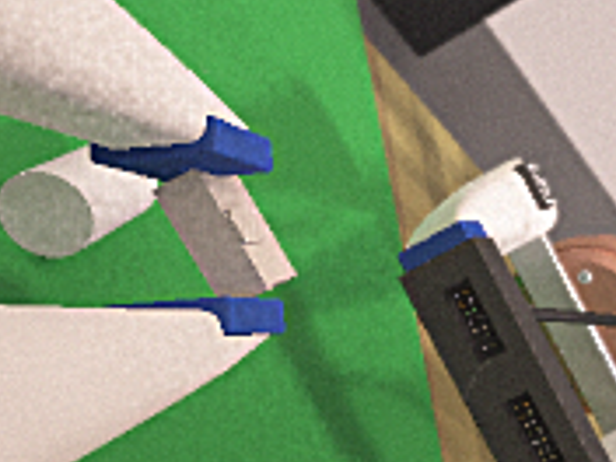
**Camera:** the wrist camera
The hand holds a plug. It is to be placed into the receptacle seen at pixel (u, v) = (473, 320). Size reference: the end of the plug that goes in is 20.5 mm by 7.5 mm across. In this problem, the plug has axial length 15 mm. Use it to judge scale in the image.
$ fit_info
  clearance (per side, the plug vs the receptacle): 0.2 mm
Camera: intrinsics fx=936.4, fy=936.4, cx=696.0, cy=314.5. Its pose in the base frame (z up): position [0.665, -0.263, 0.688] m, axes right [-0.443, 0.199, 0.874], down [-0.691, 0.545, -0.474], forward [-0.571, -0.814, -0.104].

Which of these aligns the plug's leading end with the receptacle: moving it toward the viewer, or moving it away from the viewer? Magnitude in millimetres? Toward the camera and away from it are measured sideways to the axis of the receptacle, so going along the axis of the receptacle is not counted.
toward, 17 mm
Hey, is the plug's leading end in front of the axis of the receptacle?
no
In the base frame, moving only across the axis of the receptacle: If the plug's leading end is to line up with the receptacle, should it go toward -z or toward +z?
+z
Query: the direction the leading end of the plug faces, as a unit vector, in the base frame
[-0.42, -0.90, -0.09]
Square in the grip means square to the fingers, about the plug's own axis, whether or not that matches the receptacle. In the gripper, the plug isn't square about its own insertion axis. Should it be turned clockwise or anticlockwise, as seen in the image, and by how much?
clockwise, 23°
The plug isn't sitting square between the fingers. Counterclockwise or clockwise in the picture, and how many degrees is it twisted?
Counterclockwise, 23°
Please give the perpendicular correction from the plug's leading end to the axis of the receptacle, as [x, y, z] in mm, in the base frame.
[-23.6, 15.0, 7.2]
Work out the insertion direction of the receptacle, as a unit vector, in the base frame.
[-0.54, -0.84, -0.02]
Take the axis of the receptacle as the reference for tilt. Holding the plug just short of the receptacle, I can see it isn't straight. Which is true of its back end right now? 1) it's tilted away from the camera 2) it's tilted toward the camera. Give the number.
2
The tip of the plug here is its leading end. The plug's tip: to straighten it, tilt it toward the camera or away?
Toward, by 7°.
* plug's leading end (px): (248,233)
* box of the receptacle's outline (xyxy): [440, 276, 506, 364]
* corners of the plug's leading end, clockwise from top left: (198,191), (236,172), (297,275), (260,294)
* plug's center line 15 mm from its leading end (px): (211,240)
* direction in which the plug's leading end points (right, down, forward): [-0.07, -0.15, 0.99]
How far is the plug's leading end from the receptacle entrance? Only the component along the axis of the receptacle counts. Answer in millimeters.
Can't tell exactly at this size: about 60 to 85 mm. A closer look would settle it.
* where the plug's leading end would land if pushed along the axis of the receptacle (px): (394,236)
